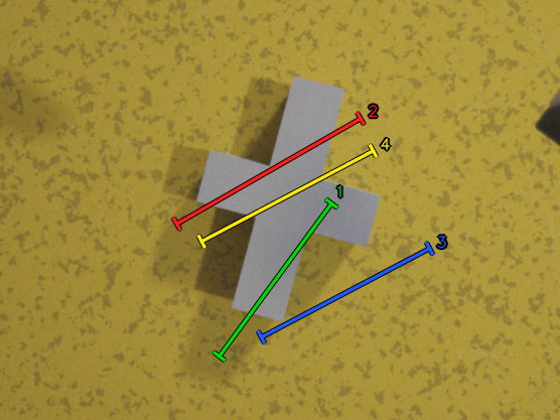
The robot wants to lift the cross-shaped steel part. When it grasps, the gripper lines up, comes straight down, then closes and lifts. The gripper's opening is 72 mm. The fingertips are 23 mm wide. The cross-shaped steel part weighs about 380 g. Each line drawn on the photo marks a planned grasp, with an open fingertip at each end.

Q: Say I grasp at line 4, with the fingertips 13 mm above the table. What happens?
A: It's held firmly, and lifts cleanly.
